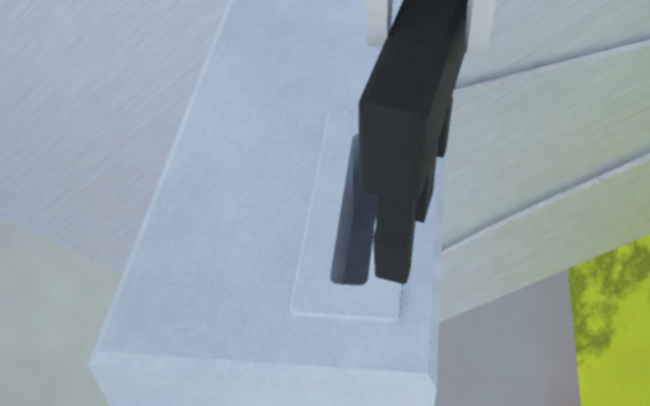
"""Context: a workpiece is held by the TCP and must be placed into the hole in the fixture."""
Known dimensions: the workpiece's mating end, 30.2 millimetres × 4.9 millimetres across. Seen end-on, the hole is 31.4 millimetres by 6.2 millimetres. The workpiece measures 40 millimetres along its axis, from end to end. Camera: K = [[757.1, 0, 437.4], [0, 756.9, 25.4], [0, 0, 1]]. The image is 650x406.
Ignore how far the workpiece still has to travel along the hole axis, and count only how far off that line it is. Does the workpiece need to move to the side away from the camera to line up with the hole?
Yes

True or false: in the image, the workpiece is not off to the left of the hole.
True

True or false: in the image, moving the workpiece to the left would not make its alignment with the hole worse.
True

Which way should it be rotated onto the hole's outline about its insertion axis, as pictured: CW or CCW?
CCW

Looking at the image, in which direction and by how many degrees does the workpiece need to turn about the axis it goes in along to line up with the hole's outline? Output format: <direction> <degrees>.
counterclockwise 11
